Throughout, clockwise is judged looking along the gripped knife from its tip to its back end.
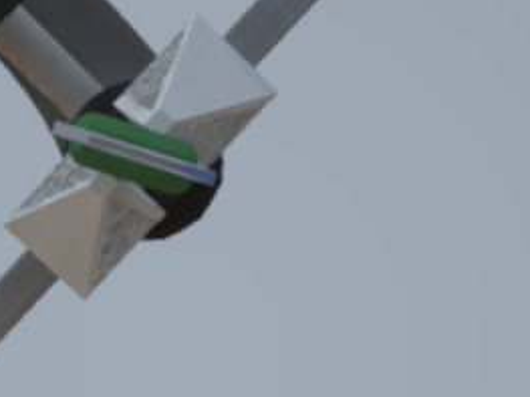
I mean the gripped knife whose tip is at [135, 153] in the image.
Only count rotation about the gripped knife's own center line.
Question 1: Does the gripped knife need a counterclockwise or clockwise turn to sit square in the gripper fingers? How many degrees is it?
26° clockwise
